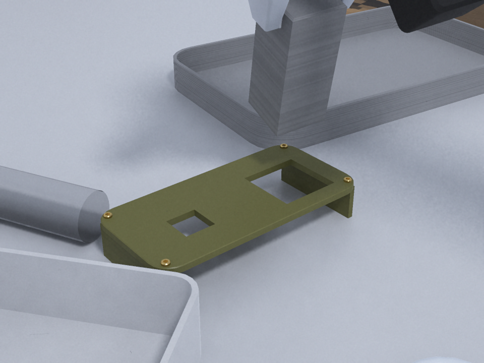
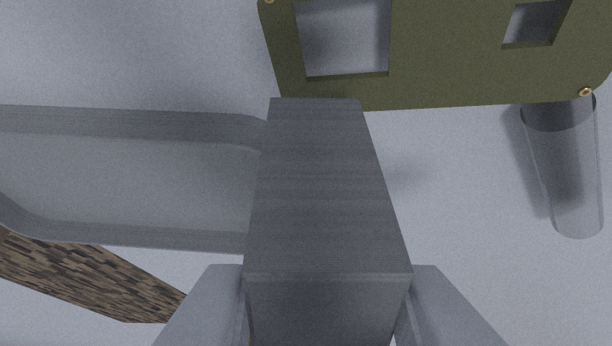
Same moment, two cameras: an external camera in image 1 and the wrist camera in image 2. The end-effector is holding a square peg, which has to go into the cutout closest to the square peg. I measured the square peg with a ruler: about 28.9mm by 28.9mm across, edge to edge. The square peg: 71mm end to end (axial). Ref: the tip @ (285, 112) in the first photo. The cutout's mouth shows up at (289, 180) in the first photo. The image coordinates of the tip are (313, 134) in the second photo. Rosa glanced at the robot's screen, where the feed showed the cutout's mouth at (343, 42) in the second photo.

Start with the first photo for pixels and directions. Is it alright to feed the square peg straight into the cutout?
No. Tilt the square peg's back end 5 degrees to the left and 17 degrees away from the viewer, pivoting on its tip. Twist it 10 degrees anticlockwise, as seen from its back end. Move the square peg 2.8 mm to the right and 19.4 mm toward the viewer. Then push it straight in.
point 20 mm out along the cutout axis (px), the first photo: (290, 145)
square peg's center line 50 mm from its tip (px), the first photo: (297, 33)
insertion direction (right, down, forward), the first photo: [0.00, 0.87, 0.50]
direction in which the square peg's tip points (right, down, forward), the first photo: [-0.06, 0.67, 0.74]
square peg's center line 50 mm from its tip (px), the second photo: (319, 241)
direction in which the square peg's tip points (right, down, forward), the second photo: [-0.01, -0.60, 0.80]
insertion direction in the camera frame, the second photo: [0.09, -0.80, 0.59]
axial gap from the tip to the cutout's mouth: 29.5 mm
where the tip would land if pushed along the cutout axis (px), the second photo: (318, 80)
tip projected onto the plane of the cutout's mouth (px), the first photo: (284, 162)
